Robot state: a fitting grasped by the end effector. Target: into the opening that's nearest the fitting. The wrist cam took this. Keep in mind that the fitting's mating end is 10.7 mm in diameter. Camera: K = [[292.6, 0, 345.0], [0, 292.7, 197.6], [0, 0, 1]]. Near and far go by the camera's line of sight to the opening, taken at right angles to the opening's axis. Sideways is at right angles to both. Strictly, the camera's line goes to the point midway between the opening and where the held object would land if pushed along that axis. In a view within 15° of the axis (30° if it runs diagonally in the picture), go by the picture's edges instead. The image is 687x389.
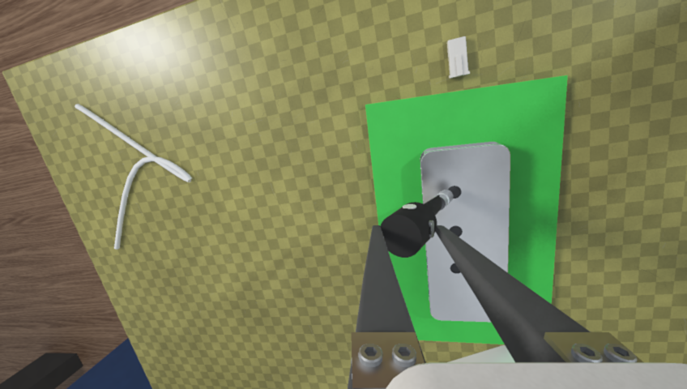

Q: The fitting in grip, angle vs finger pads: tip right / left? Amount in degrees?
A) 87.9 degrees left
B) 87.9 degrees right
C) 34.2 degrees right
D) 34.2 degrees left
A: C
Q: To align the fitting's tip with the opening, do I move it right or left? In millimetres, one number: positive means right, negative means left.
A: 6.6
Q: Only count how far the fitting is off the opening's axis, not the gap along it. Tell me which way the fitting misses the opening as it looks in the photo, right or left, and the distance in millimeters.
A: Left, 6.6 millimeters
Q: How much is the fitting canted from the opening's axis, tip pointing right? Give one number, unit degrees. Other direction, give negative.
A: 19.6
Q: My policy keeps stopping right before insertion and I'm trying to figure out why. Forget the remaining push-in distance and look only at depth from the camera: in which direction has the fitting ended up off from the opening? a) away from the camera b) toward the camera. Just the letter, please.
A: b
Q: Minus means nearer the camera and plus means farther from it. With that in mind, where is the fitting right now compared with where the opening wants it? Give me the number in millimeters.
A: -3.7 mm
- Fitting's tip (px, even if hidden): [446, 196]
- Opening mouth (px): [454, 192]
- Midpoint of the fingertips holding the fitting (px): [407, 227]
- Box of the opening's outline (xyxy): [447, 185, 461, 198]
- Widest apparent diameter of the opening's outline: 14 px
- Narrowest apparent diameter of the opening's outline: 13 px
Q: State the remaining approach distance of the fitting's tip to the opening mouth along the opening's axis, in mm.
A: Can't tell exactly from this far: probably 0 to 19 mm. A closer look would help.
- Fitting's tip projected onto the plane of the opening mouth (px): [444, 191]
